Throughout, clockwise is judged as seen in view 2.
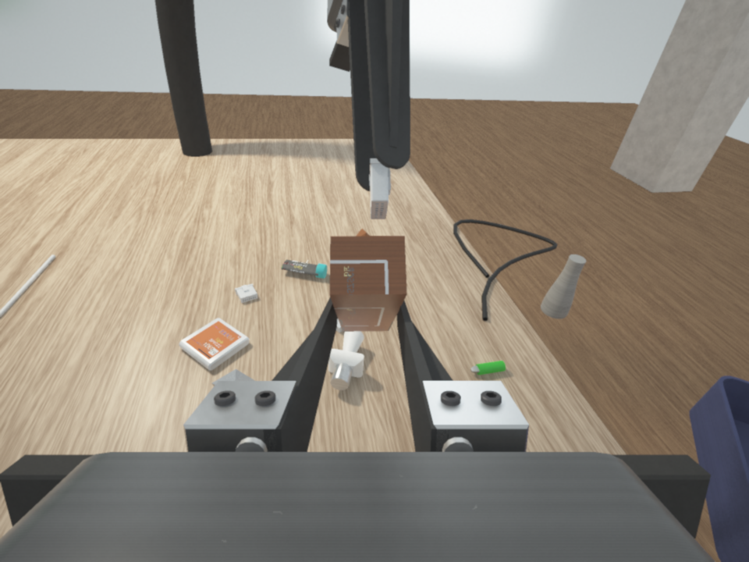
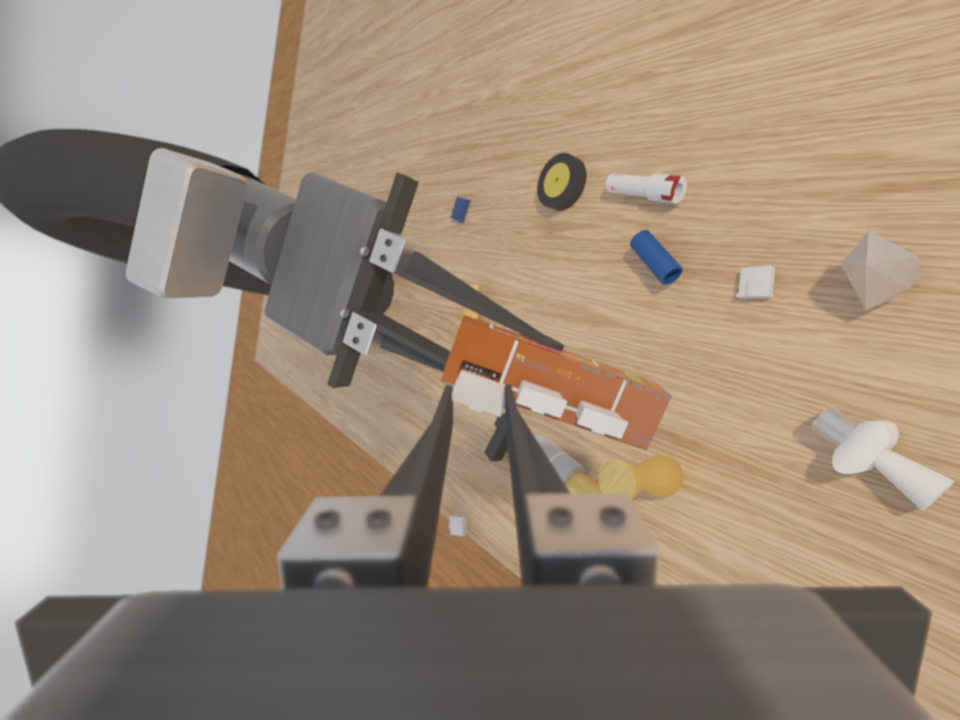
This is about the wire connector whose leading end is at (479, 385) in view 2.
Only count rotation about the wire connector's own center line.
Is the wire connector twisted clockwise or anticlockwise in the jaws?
clockwise
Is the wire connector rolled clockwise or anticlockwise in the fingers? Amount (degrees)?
clockwise, 21°
